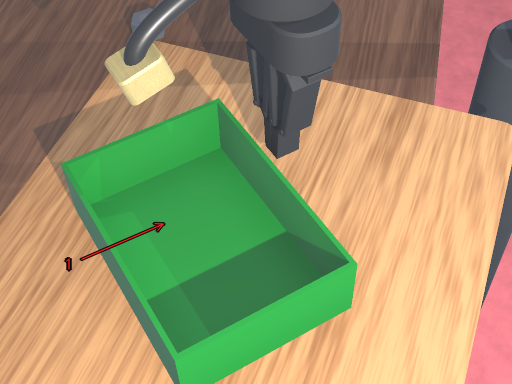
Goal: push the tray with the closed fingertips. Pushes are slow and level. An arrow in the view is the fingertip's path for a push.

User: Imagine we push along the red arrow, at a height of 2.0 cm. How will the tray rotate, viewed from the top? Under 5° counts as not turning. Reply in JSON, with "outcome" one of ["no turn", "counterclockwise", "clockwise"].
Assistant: {"outcome": "clockwise"}
